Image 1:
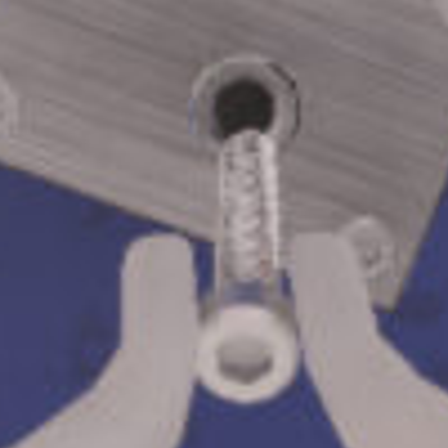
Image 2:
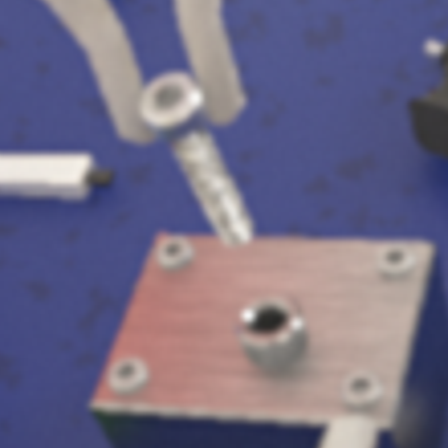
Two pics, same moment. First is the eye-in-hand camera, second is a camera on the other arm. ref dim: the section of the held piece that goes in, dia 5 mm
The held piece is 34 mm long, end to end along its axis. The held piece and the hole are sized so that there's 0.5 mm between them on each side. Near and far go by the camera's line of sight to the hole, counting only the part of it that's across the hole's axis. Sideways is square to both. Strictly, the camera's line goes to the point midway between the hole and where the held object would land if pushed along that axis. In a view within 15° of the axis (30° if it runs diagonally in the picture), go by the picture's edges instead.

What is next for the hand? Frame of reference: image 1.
Swing the held piece's tail end 2.4 deg right and 13.3 deg toward the top of the picture, pivoting on its tip. Then slide it straight in.
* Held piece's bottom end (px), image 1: (251, 156)
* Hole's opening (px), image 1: (244, 112)
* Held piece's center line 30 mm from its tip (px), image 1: (245, 330)
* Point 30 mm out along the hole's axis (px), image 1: (255, 177)
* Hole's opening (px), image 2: (267, 317)
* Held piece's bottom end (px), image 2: (236, 232)
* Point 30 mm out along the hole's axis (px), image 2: (219, 179)
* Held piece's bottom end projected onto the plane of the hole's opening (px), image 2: (267, 319)
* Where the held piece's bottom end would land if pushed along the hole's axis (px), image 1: (244, 116)

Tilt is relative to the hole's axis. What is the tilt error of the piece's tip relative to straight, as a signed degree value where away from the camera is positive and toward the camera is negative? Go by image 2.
+12.8°

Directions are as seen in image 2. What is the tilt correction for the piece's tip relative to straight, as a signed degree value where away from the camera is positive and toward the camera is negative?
-12.8°
